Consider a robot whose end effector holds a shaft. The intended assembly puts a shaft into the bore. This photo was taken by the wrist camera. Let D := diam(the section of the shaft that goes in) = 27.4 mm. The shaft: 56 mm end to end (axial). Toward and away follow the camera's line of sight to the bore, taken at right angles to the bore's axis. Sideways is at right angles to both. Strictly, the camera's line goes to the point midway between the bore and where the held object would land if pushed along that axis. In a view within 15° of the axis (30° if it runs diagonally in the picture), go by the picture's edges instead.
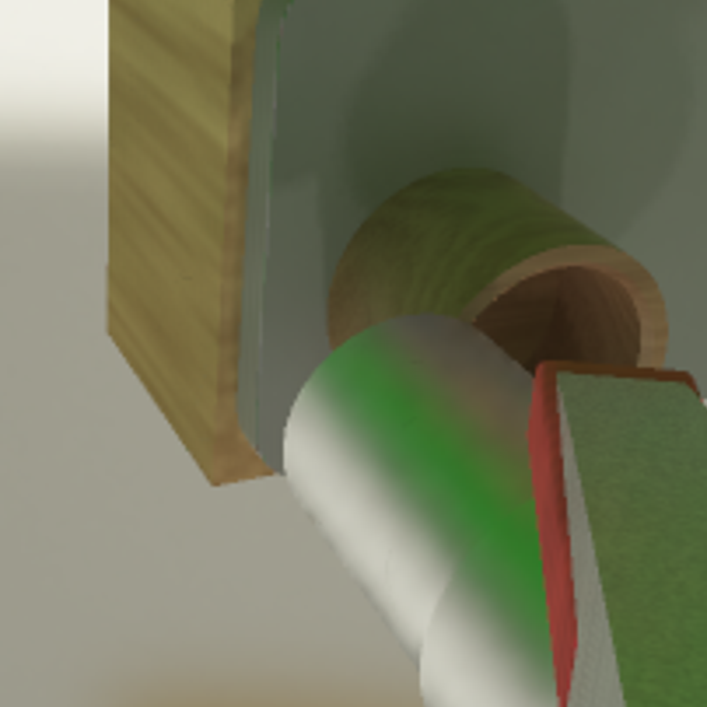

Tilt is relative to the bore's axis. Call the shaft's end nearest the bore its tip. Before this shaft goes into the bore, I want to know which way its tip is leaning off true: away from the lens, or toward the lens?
Away from the lens
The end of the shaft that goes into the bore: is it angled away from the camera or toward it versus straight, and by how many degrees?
Away from the camera, 4°
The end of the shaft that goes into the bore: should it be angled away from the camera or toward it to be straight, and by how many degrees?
Toward the camera, 4°
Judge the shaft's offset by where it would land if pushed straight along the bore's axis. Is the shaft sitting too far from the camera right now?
No
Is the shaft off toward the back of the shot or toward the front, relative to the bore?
Toward the front
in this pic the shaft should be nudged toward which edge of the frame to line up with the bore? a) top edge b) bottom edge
a
